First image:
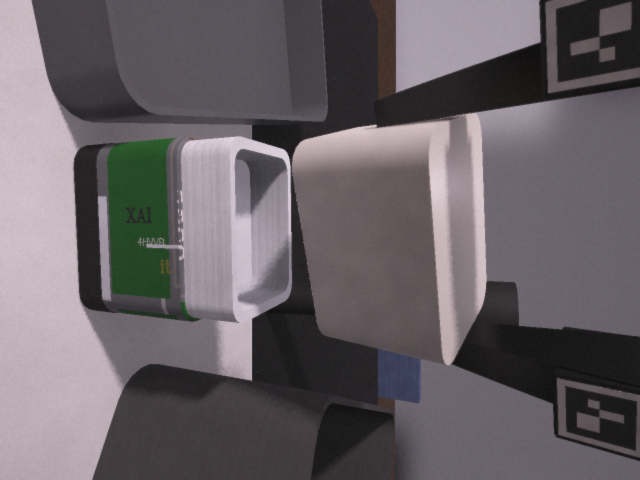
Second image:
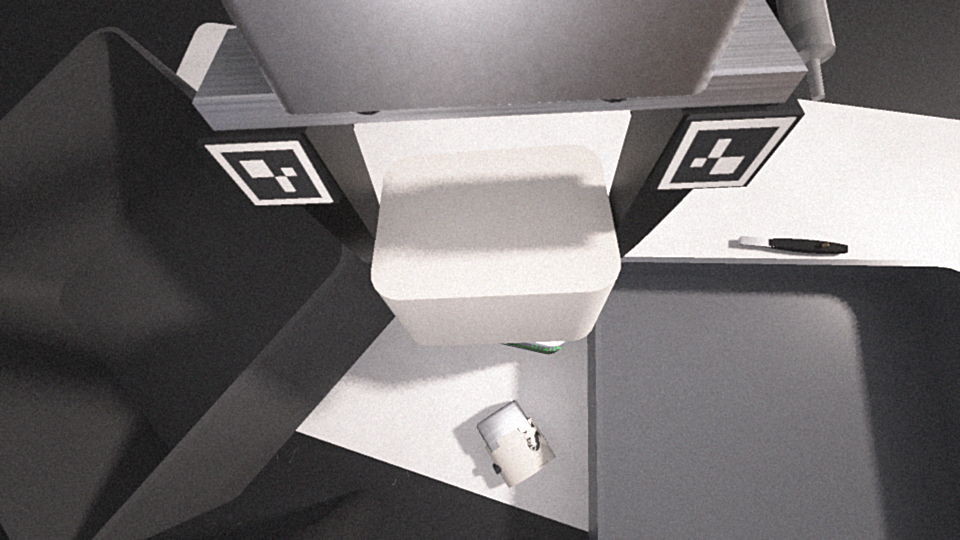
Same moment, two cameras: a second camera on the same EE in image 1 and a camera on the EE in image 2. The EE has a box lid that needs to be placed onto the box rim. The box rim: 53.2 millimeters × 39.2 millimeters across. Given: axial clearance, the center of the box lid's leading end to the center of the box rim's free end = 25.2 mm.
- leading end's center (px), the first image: (345,227)
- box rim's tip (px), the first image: (265,228)
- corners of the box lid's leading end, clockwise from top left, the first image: (286,143), (367,124), (384,283), (320,345)
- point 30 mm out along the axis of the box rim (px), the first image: (357,229)
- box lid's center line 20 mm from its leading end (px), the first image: (408,230)
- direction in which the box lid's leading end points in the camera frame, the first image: [-0.80, -0.04, 0.59]
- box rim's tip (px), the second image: (505,282)
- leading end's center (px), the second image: (497,279)
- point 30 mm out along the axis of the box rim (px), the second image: (498,263)
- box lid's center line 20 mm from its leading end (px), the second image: (494,246)
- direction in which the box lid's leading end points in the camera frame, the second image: [0.09, 0.45, 0.89]
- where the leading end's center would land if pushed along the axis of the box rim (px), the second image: (503,293)
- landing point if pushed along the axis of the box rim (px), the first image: (271,226)
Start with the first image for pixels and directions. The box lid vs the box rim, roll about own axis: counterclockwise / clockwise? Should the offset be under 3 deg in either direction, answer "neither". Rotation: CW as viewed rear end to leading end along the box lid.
counterclockwise
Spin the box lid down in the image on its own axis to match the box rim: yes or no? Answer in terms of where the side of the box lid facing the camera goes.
no
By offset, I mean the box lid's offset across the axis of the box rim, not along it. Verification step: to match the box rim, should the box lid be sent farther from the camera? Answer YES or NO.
NO
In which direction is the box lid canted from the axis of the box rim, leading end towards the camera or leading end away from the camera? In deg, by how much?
away, 14 deg
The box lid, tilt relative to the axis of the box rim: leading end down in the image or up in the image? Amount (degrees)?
up, 2 deg
